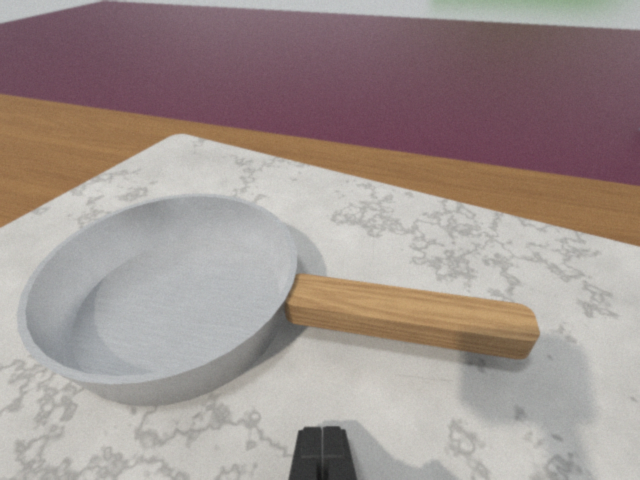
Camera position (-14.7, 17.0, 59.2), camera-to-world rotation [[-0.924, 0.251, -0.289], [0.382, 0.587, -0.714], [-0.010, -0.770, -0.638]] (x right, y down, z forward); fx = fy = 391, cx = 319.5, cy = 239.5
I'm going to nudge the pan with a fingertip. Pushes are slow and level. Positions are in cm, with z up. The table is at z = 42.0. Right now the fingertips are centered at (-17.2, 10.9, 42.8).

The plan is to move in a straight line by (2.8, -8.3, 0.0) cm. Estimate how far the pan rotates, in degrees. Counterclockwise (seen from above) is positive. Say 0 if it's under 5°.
0
